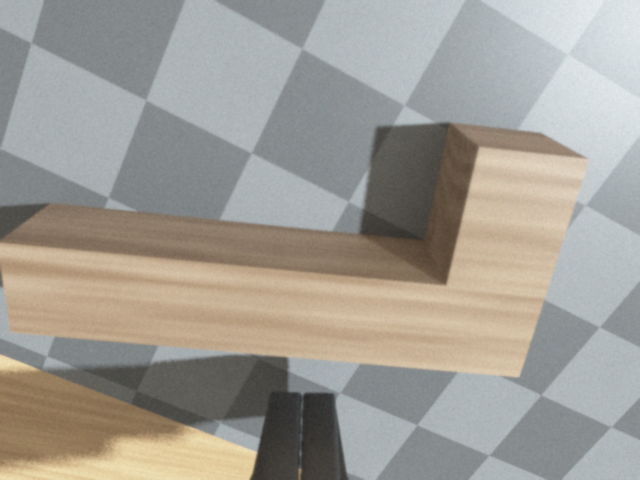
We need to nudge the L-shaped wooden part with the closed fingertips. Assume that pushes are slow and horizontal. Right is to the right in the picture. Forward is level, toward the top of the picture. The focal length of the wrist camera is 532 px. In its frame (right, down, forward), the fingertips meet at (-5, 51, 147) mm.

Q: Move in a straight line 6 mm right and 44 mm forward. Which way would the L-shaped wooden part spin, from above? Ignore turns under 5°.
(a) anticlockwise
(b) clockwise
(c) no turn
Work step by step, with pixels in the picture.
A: The push goes from (301, 423) to (322, 281).
In the picture, it goes mostly up.
The center of mass is at (321, 271). Projected to the push's height, it's at (321, 280).
The push's line passes through the center of mass.
Pushing up, through the center of mass, slides it with almost no turn.
Answer: c

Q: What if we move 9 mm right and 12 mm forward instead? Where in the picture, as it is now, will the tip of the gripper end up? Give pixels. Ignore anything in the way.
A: (332, 389)

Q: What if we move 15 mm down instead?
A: (302, 387)
